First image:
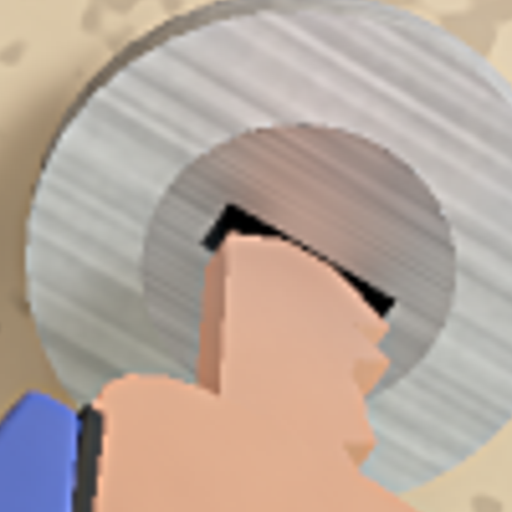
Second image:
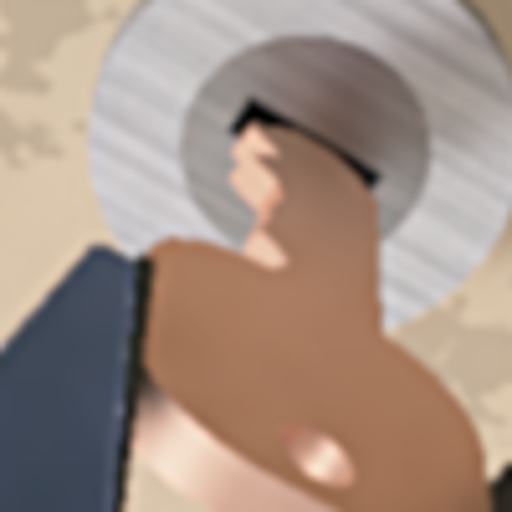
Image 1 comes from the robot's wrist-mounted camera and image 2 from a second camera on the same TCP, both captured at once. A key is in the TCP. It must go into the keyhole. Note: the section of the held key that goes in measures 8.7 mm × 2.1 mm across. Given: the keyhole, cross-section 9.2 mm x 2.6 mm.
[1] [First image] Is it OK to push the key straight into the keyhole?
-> Yes. It's lined up and straight, so push it straight in.

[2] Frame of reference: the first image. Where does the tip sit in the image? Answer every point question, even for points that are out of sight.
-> (298, 271)

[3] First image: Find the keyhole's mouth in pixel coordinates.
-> (298, 272)

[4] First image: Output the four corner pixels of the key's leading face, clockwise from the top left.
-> (286, 239), (334, 267), (310, 302), (262, 274)

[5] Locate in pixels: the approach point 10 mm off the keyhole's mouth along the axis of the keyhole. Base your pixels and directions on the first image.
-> (297, 367)

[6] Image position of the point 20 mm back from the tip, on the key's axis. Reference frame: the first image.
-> (295, 474)

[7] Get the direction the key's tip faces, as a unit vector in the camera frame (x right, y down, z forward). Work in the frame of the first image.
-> [-0.01, -0.52, 0.85]

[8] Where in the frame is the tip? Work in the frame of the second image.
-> (305, 155)

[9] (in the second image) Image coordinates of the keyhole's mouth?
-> (305, 152)

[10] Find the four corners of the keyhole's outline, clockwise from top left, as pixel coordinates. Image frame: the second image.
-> (250, 95), (383, 174), (359, 208), (226, 130)

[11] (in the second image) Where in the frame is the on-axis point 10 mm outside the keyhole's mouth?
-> (304, 228)

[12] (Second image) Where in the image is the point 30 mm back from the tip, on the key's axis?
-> (300, 413)

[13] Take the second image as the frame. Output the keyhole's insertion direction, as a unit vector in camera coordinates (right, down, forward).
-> [-0.01, -0.52, 0.86]

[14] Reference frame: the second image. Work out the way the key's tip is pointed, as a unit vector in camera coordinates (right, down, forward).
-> [-0.01, -0.52, 0.86]

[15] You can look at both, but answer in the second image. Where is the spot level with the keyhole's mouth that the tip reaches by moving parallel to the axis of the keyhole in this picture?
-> (306, 154)

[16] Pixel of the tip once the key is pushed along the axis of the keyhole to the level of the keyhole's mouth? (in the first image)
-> (298, 269)
